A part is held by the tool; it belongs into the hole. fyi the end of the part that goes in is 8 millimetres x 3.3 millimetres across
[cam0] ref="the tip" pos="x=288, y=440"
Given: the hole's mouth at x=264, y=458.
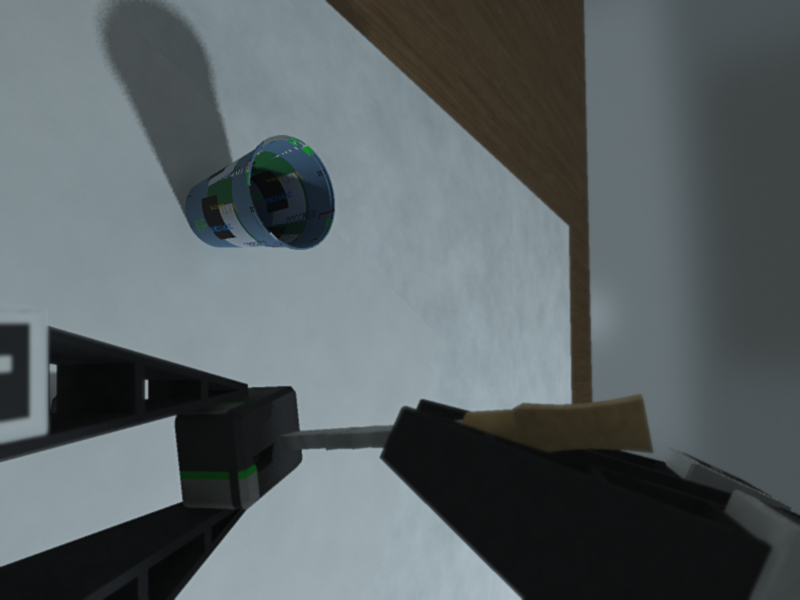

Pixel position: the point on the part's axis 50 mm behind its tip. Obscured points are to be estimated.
x=503, y=429

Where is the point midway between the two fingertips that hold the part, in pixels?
x=403, y=425

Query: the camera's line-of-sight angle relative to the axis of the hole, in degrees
59°

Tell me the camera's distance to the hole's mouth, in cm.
11.6 cm

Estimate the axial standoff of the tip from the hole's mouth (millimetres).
5.1 mm

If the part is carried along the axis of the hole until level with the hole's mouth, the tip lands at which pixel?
x=269, y=440

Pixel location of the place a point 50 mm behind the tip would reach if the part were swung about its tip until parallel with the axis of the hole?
x=510, y=439

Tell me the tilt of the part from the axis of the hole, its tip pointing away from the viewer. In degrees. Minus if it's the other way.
10

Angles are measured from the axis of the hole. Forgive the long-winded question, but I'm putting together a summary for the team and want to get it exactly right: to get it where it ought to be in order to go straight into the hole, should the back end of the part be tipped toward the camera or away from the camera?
Away

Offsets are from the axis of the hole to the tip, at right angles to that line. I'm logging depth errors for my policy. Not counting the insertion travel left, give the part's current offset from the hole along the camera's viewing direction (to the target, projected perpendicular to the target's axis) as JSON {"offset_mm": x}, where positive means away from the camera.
{"offset_mm": 1.3}

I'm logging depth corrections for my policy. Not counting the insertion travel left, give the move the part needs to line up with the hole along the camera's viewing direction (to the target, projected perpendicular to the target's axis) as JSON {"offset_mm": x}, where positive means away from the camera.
{"offset_mm": -1.3}

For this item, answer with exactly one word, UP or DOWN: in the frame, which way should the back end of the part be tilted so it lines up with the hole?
DOWN

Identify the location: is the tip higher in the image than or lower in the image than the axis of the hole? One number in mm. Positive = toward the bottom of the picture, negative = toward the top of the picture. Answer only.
-3.8

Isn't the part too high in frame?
Yes

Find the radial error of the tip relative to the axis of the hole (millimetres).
4.0 mm
